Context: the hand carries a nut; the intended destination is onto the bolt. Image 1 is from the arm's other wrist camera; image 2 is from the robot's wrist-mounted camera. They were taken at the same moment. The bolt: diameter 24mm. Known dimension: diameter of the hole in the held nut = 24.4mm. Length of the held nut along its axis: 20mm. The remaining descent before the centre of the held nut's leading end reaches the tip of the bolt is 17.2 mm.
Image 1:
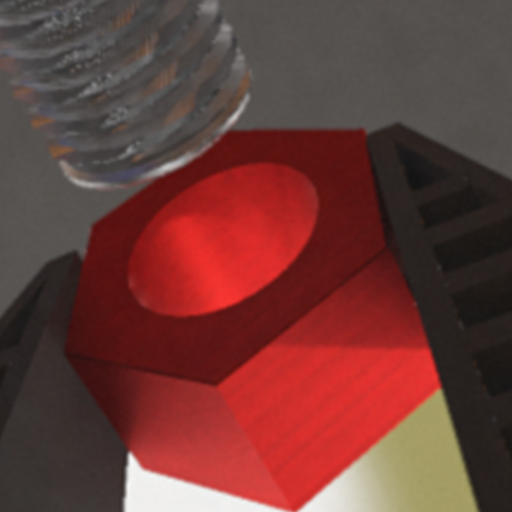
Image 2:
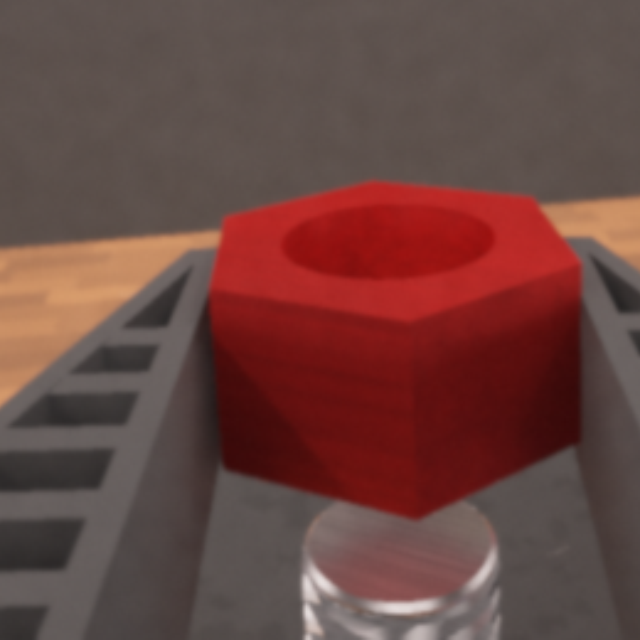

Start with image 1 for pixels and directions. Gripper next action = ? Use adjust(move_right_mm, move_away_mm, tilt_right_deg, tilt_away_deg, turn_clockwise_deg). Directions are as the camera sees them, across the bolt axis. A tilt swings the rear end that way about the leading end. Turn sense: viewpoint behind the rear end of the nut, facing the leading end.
adjust(0.0, -0.2, 0, 0, 0)
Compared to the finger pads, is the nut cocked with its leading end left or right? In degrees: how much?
0°
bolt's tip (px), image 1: (158, 120)
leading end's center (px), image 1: (221, 233)
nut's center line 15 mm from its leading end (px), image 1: (270, 322)
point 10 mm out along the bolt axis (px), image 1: (195, 188)
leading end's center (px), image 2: (395, 404)
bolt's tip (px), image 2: (399, 538)
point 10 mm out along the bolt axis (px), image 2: (397, 462)
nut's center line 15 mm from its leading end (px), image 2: (390, 283)
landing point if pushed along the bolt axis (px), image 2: (399, 537)
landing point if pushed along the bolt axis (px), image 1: (158, 119)
